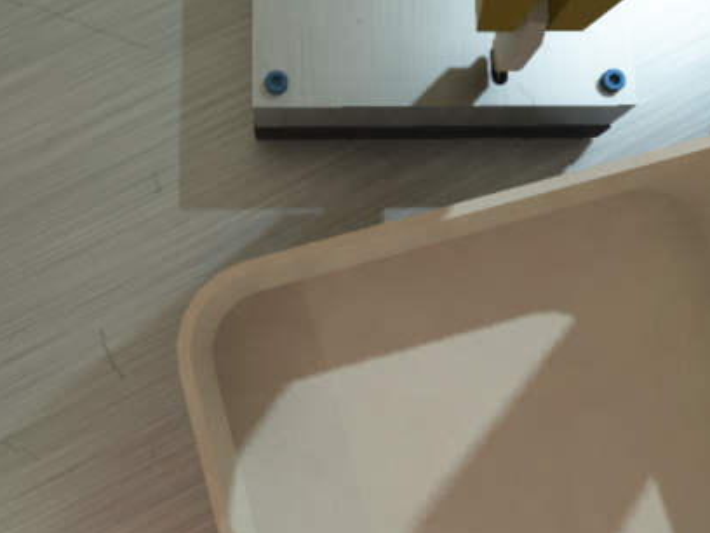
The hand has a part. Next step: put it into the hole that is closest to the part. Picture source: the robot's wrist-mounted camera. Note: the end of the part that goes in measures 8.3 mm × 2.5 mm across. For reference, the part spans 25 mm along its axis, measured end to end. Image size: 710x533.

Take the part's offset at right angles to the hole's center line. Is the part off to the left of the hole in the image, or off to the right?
It's off to the left.
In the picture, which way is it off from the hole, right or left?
left
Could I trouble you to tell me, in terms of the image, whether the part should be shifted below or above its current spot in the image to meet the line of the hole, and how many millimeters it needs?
Below, 0.9 mm
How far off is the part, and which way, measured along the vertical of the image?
0.9 mm toward the top
